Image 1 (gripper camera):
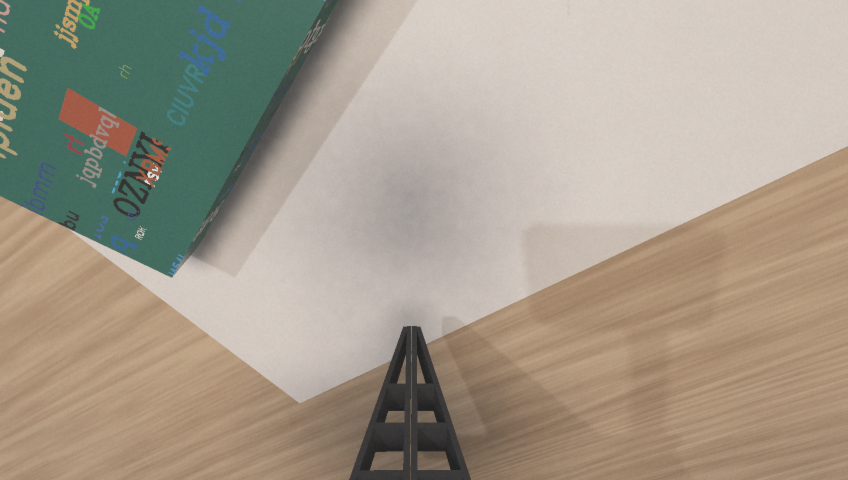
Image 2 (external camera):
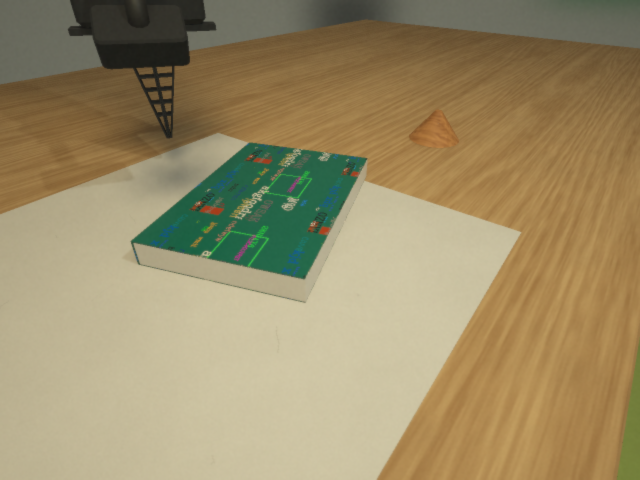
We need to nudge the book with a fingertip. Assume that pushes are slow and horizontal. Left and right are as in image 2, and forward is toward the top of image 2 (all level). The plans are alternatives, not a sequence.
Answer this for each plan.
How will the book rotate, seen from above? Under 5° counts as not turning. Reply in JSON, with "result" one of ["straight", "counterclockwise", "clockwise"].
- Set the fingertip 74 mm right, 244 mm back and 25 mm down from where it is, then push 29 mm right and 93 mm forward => {"result": "straight"}
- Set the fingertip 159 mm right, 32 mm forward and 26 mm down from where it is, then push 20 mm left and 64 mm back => {"result": "straight"}
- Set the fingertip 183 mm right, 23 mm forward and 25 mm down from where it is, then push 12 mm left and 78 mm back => {"result": "clockwise"}
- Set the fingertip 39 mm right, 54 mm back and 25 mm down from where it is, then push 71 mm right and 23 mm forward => {"result": "clockwise"}
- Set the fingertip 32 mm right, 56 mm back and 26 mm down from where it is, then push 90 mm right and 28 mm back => {"result": "clockwise"}
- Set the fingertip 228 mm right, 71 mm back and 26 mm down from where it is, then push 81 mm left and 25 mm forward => {"result": "counterclockwise"}
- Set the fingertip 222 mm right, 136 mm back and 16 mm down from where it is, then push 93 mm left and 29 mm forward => {"result": "straight"}
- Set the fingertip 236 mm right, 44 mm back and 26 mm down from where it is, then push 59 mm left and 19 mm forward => {"result": "counterclockwise"}
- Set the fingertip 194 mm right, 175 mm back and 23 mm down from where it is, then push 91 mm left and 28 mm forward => {"result": "clockwise"}
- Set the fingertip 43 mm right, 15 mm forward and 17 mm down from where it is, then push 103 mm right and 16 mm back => {"result": "clockwise"}
